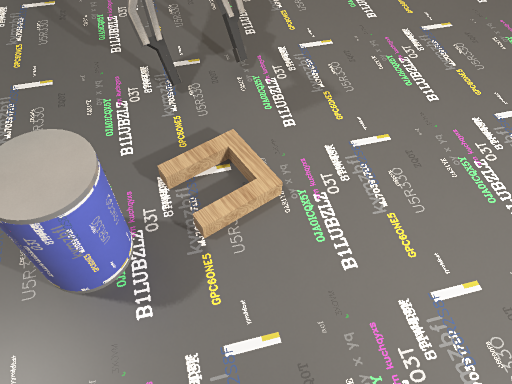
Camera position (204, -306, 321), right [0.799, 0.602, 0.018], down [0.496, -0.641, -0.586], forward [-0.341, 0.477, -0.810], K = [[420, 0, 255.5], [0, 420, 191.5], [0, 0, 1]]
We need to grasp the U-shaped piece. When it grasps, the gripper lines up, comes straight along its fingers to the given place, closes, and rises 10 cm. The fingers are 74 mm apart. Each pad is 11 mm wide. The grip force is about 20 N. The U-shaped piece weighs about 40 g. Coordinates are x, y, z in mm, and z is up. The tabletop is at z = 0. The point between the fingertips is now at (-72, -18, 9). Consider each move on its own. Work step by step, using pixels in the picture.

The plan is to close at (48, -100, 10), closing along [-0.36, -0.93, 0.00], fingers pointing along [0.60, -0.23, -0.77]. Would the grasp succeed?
Open fingertips: (216, 179) and (281, 148)
Their height above the table: 10 mm
Way in: clear.
The fingers overlap it by 15 mm from their tips.
Width at the pads: 17 mm
Once gripped, the pads press on it head-on.
Weight: about 40 g
Center of mass: (226, 176)
The pads can hold that.
Answer: Yes.

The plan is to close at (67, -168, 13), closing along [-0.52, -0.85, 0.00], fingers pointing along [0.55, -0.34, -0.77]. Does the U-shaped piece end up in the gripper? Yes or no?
Open fingertips: (176, 233) and (258, 208)
Their height above the table: 13 mm
Way in: a finger hits the U-shaped piece at (255, 193).
Answer: No

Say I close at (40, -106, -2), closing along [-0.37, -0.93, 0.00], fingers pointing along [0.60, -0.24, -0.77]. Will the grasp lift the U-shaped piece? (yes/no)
Open fingertips: (205, 187) and (271, 157)
Their height above the table: -2 mm
Way in: a finger hits the U-shaped piece at (190, 158).
Answer: no

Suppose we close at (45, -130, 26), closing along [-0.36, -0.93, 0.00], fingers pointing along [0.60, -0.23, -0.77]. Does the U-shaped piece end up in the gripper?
Open fingertips: (190, 188) and (262, 155)
Their height above the table: 26 mm
Way in: clear.
Between the pads: nothing. They close 5 mm short of it.
Answer: No.

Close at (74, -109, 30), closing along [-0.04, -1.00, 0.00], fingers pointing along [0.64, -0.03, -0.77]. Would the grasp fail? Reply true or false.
Open fingertips: (239, 195) and (290, 145)
Their height above the table: 30 mm
Way in: clear.
Between the pads: nothing. They close 11 mm short of it.
Answer: true
